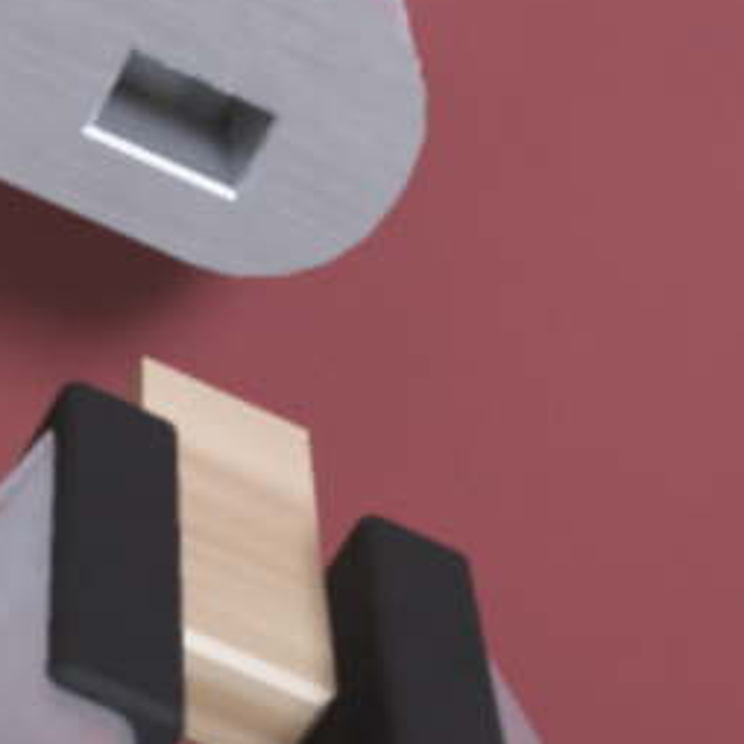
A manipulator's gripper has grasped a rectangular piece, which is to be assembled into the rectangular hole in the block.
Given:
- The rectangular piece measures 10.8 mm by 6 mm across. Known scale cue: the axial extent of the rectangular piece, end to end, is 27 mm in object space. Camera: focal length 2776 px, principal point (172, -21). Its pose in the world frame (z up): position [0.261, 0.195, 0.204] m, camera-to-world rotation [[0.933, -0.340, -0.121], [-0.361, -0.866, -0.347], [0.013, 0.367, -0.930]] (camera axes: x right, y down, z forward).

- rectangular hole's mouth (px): (183, 123)
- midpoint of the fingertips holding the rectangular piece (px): (197, 588)
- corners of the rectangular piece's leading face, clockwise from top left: (147, 363), (292, 429), (253, 491), (110, 427)
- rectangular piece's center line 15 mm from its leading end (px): (207, 573)
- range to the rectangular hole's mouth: 20.1 cm
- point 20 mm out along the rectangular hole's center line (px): (188, 250)
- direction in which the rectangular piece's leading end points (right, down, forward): [-0.01, -0.37, 0.93]
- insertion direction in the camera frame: [-0.01, -0.37, 0.93]
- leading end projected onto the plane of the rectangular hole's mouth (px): (188, 137)
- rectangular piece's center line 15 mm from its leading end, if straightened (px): (207, 573)

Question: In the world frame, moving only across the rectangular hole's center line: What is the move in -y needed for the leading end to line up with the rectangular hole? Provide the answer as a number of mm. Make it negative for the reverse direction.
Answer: -1.1

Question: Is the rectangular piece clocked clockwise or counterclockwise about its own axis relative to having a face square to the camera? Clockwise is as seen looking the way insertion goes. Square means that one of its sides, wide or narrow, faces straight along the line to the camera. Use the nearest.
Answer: clockwise

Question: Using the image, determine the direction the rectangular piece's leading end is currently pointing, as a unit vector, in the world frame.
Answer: [0.00, 0.00, -1.00]

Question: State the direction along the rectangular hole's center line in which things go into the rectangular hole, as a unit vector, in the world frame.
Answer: [0.00, 0.00, -1.00]

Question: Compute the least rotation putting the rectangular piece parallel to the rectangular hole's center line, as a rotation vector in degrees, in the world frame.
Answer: [0, 0, 0]

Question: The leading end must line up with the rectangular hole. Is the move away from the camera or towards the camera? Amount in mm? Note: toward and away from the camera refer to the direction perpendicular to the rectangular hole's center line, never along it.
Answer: 1.1 mm towards
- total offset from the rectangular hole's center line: 1.1 mm
